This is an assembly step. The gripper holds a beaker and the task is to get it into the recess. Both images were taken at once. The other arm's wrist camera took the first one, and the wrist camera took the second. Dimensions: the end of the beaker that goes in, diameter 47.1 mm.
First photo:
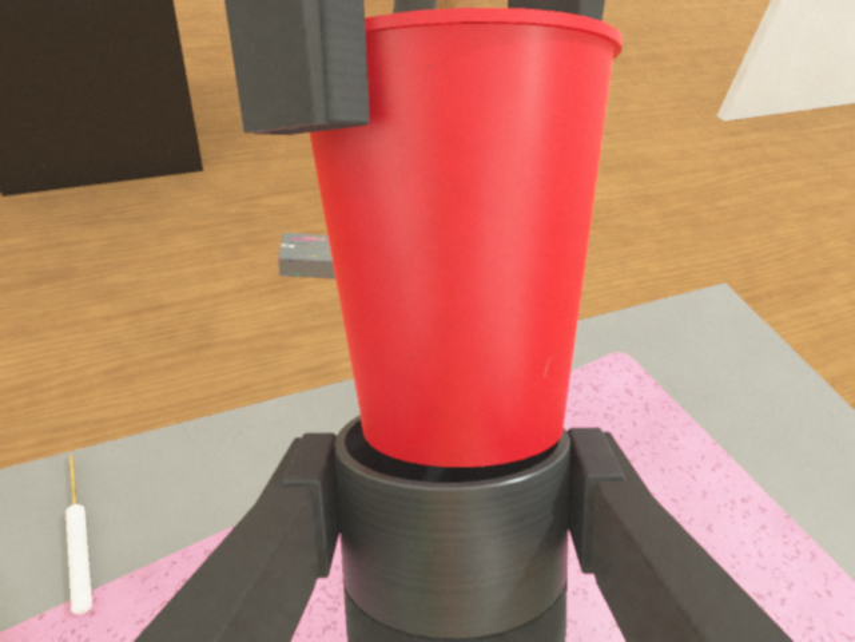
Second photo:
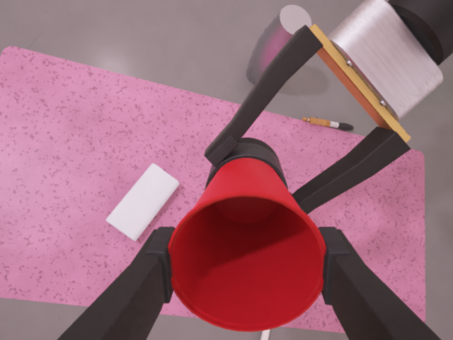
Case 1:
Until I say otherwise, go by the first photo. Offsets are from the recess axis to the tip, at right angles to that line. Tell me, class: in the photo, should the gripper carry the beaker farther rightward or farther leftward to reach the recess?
It should carry it farther leftward.

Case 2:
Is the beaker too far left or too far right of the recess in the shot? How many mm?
Right, 3 mm

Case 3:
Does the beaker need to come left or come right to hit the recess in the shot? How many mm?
Left, 3 mm

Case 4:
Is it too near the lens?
Yes

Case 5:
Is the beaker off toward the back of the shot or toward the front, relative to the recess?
Toward the front

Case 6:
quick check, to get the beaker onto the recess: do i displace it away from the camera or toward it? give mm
away from the camera, 3 mm
